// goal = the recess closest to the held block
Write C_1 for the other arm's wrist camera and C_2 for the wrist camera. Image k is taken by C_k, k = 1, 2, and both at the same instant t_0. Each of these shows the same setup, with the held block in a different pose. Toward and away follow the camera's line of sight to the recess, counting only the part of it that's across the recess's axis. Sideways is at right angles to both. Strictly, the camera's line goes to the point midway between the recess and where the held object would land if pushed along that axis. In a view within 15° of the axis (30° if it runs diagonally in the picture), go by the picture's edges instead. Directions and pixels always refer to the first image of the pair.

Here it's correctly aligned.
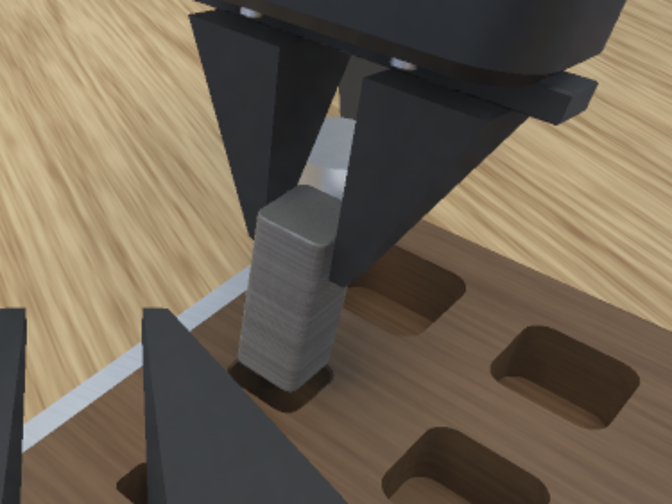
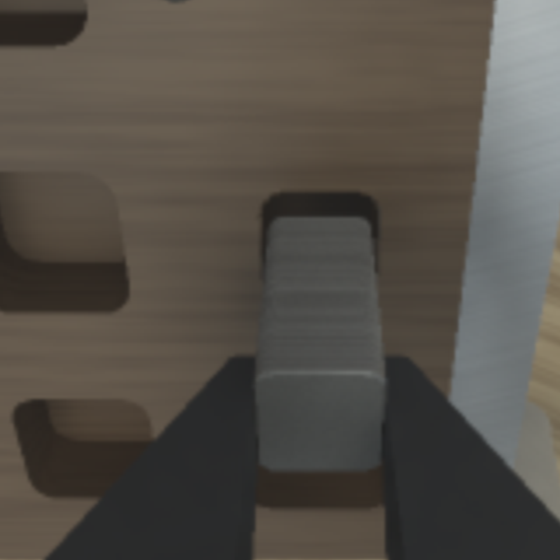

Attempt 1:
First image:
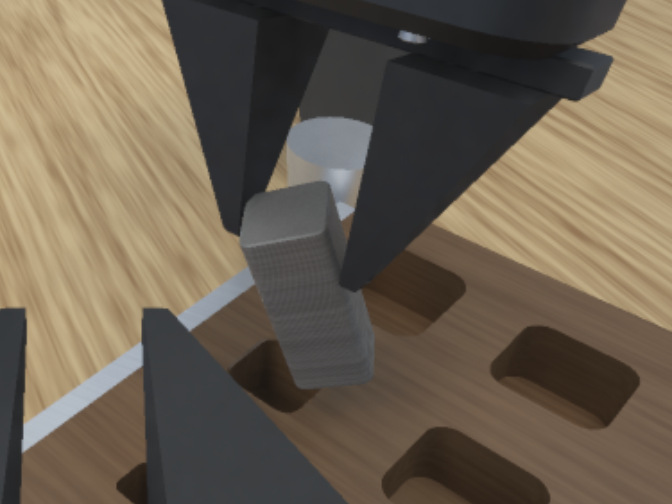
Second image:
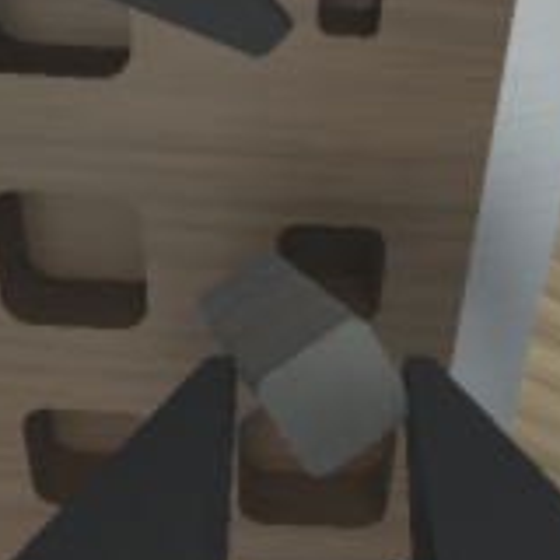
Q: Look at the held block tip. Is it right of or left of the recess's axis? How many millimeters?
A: right, 13.0 mm
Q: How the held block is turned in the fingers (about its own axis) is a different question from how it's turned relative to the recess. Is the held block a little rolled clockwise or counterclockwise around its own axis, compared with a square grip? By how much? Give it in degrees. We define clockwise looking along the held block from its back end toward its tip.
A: counterclockwise, 31°
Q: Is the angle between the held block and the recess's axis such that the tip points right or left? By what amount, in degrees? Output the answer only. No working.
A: right, 22°
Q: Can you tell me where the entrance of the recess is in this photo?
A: (280, 372)

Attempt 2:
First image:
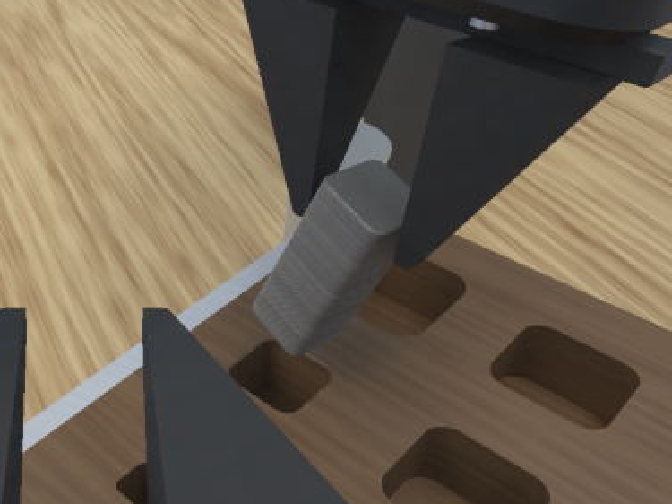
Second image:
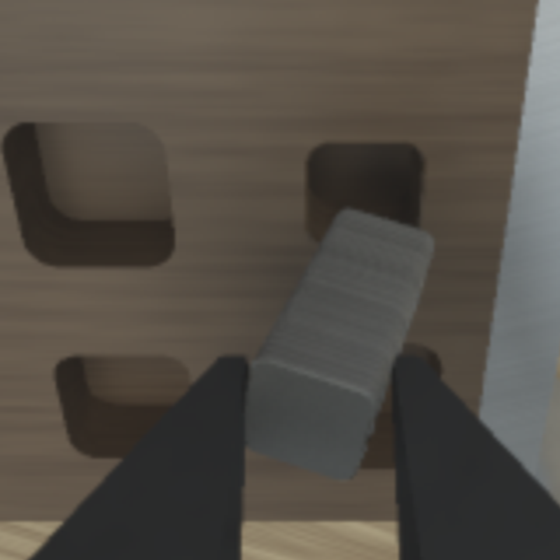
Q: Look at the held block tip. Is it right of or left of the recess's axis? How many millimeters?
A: right, 1.2 mm
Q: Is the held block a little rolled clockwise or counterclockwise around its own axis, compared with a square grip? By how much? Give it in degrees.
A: clockwise, 10°
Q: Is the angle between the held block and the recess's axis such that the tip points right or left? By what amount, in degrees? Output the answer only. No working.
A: left, 14°
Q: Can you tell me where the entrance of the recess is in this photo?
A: (280, 372)

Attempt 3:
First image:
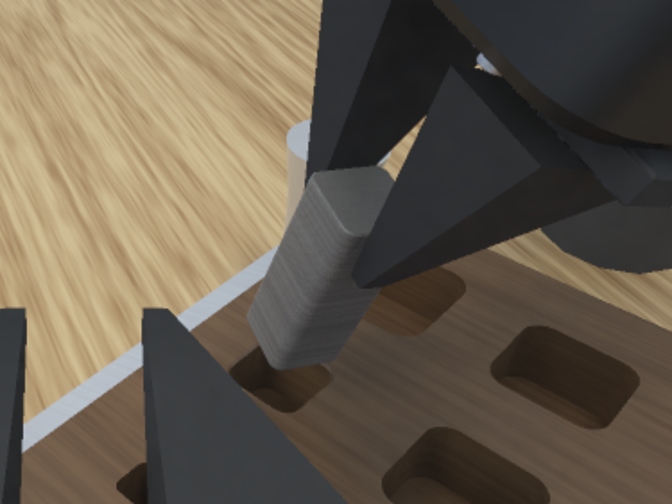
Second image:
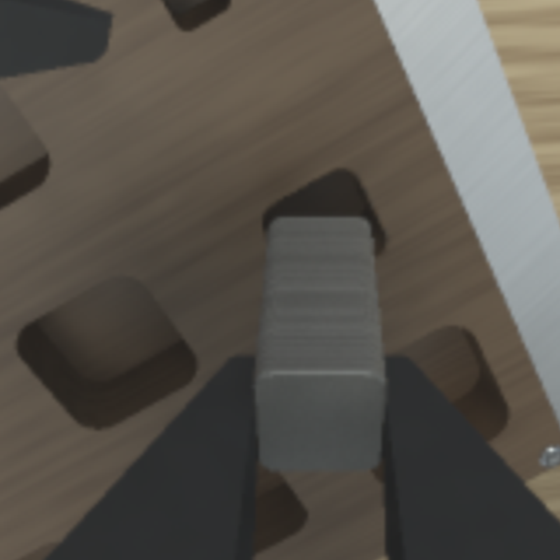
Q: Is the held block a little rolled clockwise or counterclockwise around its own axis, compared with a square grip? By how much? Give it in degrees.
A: 0°
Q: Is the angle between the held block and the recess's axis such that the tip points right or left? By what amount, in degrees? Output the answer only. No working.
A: left, 11°
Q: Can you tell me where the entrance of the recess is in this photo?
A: (280, 372)
